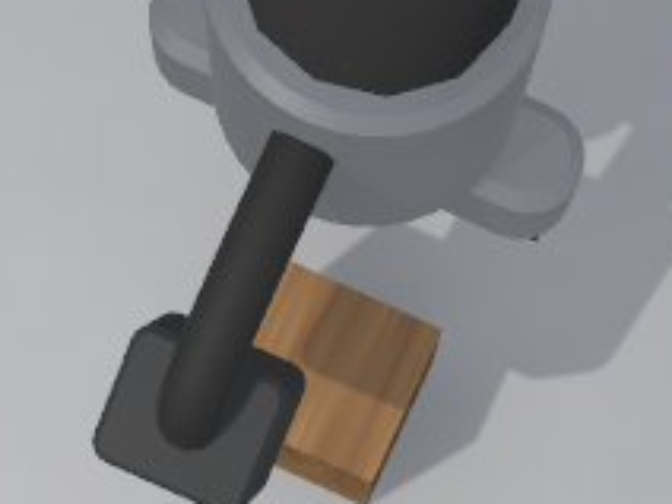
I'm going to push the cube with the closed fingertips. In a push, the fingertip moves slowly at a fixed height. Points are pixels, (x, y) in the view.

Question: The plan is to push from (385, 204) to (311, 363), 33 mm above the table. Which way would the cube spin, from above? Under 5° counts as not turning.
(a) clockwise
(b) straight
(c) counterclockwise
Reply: c
